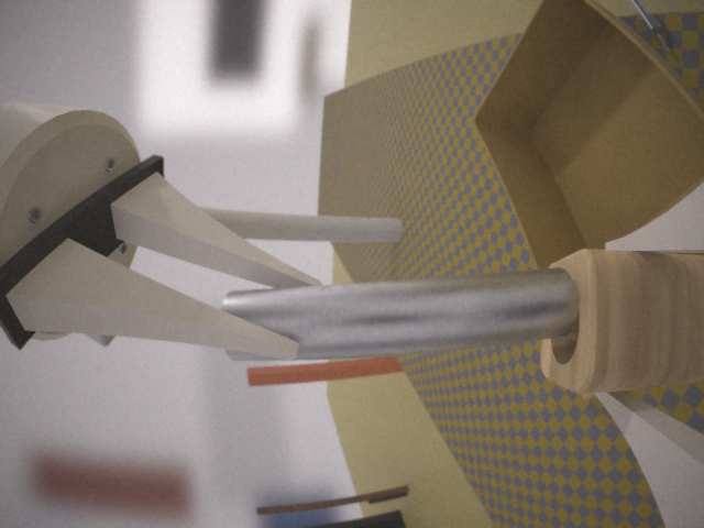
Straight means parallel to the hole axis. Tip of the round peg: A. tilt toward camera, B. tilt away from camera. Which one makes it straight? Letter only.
A
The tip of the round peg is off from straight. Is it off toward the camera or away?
away
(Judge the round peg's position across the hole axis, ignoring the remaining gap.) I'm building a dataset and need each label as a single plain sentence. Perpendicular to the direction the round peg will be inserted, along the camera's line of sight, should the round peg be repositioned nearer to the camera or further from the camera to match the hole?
It should be repositioned further from the camera.
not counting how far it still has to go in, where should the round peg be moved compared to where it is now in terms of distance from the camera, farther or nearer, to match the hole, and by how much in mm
farther, 2.0 mm
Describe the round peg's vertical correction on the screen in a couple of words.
Move it down
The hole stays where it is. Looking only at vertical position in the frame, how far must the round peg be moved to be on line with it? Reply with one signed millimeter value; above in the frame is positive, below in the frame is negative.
-7.2 mm
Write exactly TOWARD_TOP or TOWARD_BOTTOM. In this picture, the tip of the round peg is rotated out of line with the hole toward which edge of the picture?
TOWARD_TOP
